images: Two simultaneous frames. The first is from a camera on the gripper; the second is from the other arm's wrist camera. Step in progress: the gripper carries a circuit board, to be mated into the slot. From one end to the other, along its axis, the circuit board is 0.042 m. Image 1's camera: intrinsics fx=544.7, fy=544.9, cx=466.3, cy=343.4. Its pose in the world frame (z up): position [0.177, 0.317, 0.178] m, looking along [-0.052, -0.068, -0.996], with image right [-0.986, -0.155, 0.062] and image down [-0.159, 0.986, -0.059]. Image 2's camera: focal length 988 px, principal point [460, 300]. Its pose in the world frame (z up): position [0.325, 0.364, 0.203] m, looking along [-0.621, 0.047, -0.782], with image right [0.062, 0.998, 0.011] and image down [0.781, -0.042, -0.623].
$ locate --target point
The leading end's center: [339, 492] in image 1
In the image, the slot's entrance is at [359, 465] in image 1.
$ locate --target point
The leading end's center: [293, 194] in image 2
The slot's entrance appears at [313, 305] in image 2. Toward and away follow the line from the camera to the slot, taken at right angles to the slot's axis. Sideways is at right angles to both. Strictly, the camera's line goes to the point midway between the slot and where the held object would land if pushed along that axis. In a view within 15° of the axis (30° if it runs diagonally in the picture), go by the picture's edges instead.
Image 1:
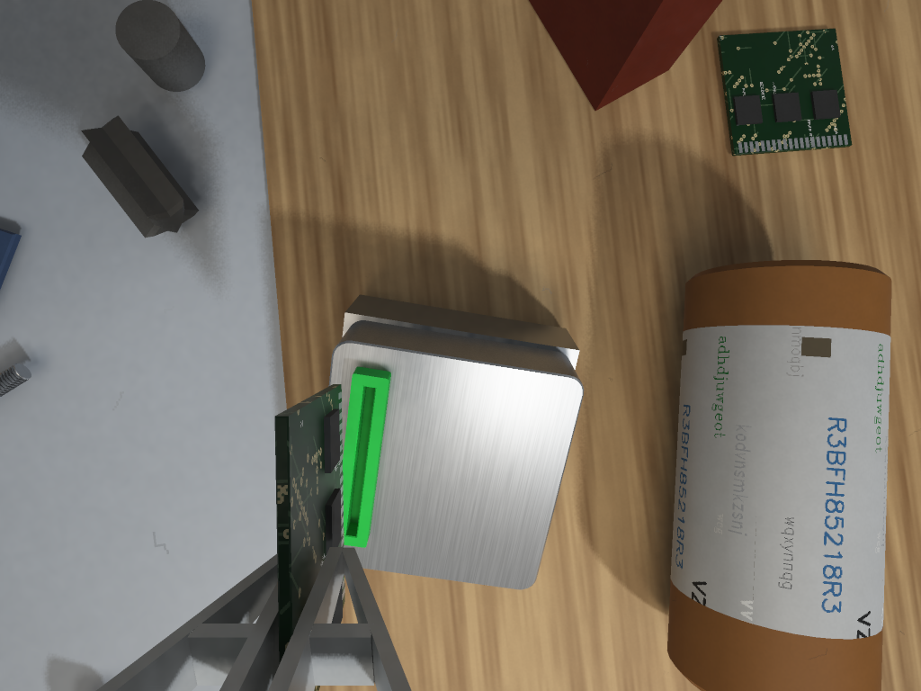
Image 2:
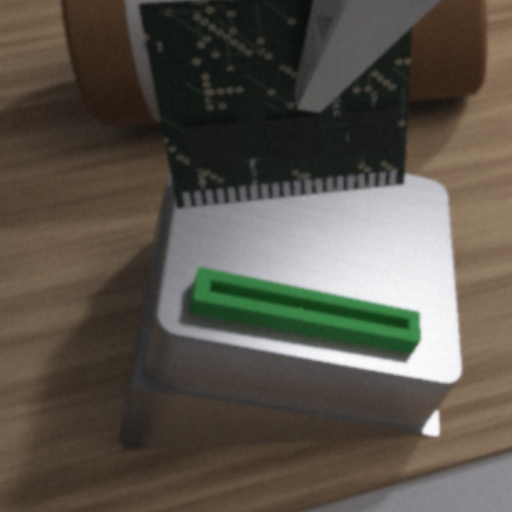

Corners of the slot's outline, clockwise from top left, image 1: [363, 386], [375, 388], [356, 537], [345, 535]
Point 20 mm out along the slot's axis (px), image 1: [342, 512]
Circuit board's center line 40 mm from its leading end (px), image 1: [289, 587]
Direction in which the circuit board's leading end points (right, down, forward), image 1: [-0.08, -0.02, 1.00]
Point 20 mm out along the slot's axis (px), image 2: [340, 246]
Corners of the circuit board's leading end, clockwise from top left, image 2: [178, 203], [401, 179], [403, 185], [178, 209]
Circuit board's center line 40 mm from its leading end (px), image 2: [280, 8]
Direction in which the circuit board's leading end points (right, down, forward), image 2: [-0.08, 0.65, 0.76]
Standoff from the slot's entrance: 30.8 mm
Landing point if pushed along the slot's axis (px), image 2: [255, 292]
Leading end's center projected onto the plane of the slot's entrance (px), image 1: [366, 422]
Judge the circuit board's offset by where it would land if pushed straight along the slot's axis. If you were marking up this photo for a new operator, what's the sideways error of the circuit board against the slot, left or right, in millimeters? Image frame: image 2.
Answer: Left, 12.2 mm
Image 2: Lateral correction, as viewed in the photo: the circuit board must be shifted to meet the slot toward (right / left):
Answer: Right
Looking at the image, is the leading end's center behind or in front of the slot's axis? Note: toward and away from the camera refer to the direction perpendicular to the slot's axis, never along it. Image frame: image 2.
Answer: In front
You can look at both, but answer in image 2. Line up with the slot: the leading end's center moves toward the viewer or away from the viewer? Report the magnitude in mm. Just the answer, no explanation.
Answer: Away, 2.8 mm
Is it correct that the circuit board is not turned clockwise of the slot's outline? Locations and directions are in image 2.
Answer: Yes
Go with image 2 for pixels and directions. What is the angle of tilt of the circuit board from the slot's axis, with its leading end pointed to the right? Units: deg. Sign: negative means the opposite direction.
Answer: +17
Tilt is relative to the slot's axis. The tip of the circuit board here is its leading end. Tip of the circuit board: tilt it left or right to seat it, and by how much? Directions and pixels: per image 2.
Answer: Left by 17°
